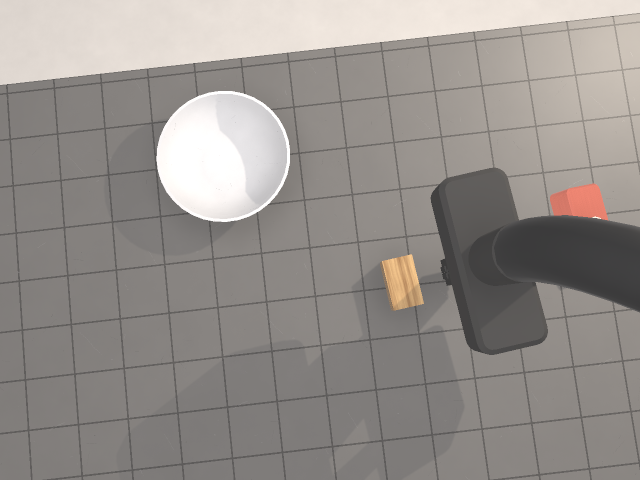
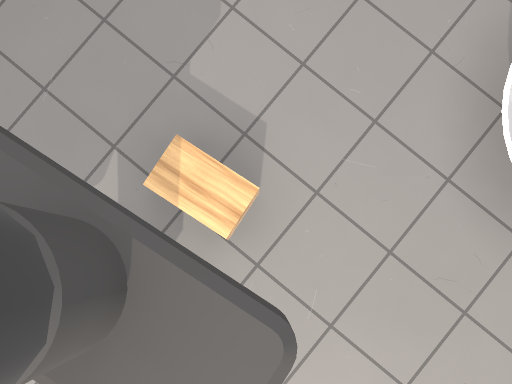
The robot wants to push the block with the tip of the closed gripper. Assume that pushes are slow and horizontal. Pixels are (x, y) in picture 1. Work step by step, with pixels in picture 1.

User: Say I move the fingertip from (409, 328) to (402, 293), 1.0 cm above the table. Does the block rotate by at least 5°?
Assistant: Center of mass: (401, 282)
The line of the push goes through the center of mass.
That leaves almost no lever to turn it.
Answer: No
